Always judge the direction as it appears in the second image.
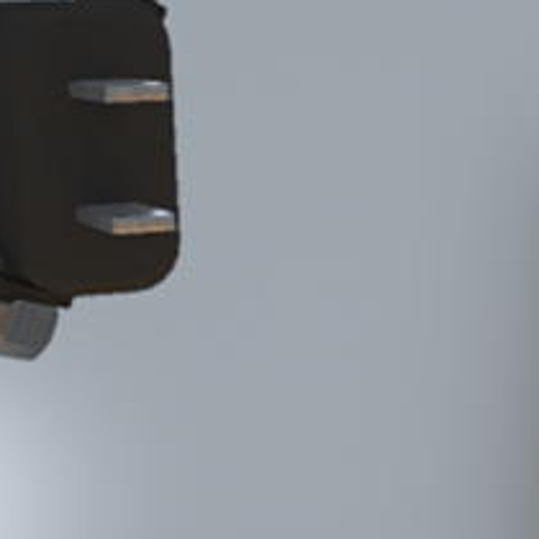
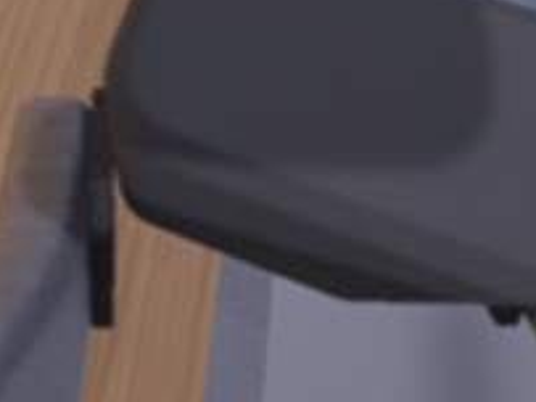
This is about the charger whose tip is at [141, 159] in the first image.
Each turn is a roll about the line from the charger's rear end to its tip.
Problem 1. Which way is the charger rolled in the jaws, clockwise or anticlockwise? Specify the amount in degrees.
Clockwise, 21 degrees
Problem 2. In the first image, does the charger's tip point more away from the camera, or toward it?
Toward
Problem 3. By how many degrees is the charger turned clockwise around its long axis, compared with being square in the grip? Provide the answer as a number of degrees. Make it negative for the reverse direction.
21
